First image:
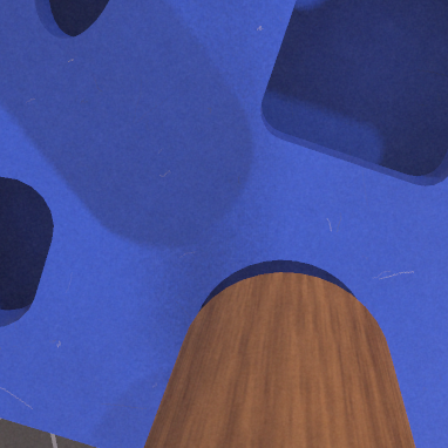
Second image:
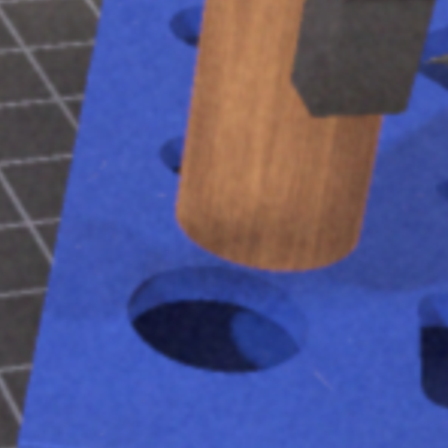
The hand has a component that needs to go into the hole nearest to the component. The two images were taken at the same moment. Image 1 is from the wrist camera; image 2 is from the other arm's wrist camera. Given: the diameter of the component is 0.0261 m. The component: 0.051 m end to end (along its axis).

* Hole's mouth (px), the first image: [281, 345]
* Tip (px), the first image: [285, 374]
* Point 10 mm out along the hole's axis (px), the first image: [281, 381]
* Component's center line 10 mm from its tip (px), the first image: [282, 422]
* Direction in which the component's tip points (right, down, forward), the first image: [0.03, -0.16, 0.99]
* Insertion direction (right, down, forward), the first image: [0.00, -0.17, 0.99]
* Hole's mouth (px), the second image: [217, 318]
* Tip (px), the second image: [267, 220]
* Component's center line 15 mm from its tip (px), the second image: [283, 127]
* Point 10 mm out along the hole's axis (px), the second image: [227, 261]
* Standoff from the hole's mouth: 17 mm
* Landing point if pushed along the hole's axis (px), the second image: [250, 317]
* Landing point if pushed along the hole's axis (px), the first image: [283, 314]

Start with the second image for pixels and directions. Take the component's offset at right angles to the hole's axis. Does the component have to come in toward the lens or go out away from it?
in

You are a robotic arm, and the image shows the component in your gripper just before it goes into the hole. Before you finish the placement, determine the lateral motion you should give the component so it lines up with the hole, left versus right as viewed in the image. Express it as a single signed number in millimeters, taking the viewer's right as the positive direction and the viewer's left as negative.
-5 mm

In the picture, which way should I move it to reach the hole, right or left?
left

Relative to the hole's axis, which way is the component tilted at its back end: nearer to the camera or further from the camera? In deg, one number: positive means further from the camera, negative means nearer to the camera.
2
